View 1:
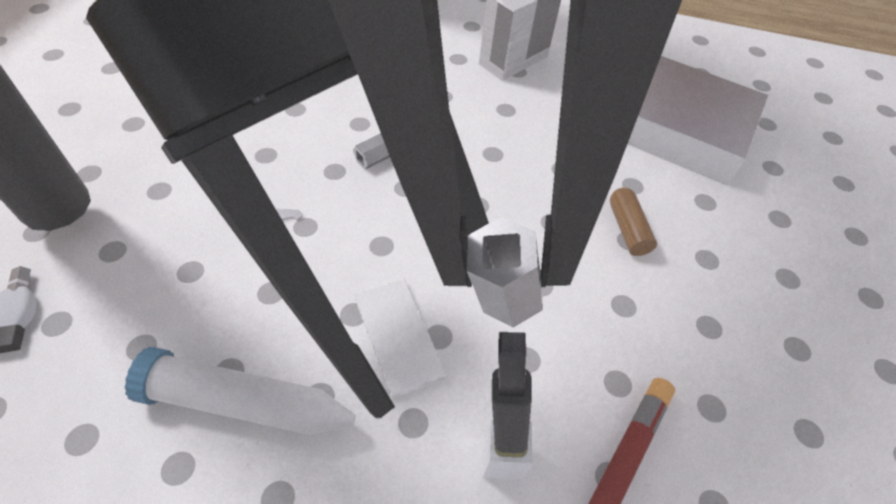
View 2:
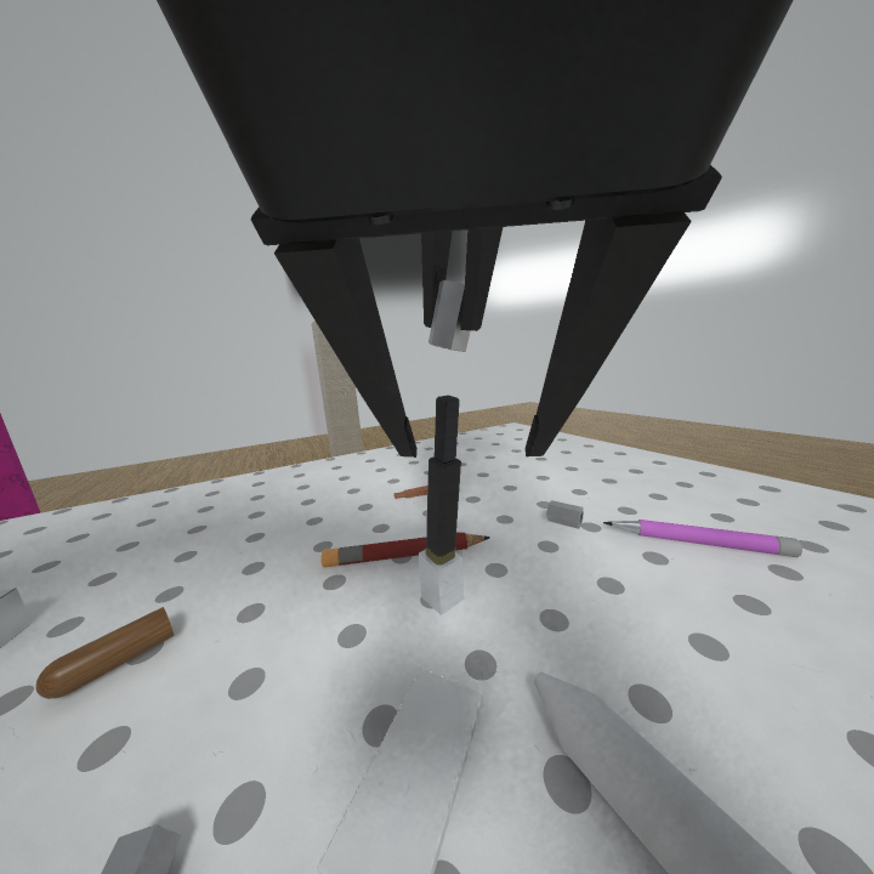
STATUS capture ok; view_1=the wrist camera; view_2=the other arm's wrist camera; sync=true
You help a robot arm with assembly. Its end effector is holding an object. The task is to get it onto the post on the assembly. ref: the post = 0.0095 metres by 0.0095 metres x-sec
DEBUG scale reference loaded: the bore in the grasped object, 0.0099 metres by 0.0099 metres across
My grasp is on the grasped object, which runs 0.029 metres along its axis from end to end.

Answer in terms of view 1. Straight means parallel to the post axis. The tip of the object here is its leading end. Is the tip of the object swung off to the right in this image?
Yes.
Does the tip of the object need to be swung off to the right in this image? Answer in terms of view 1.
No.
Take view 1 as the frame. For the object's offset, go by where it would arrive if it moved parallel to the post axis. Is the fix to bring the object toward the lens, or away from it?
Toward the lens, 2.5 mm.
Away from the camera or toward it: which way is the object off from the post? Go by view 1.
away
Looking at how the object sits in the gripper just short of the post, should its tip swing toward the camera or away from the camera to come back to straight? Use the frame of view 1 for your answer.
Its tip should swing 8° toward the camera.
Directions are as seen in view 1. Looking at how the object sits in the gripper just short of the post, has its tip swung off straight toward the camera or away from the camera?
Its tip has swung 8° away from the camera.
